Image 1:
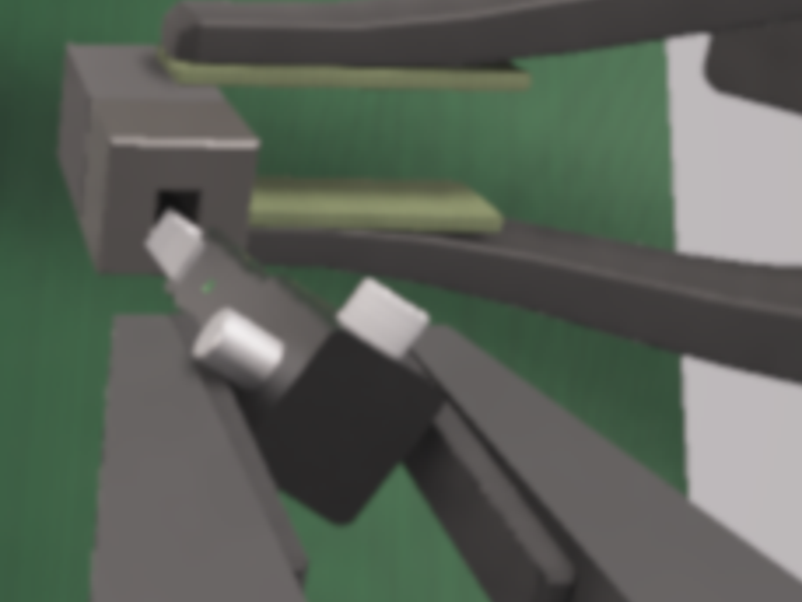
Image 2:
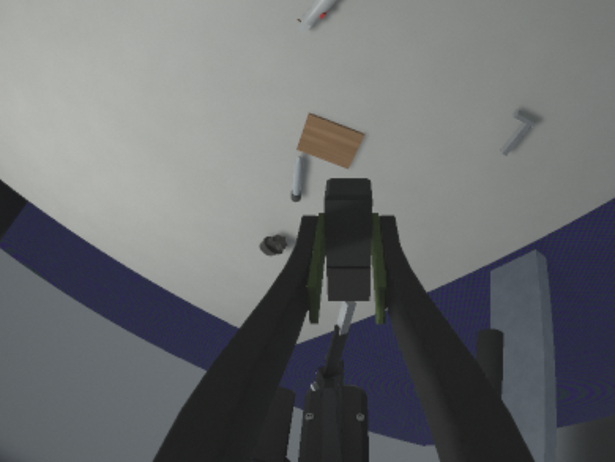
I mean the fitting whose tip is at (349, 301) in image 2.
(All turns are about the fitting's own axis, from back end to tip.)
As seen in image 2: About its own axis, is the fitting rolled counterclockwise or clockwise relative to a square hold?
Counterclockwise
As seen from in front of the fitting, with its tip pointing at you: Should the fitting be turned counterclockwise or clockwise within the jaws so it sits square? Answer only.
Clockwise
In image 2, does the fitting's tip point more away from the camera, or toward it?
Toward
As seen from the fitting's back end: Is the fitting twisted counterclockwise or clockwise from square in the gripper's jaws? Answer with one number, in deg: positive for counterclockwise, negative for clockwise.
-31
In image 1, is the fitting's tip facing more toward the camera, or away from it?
Away
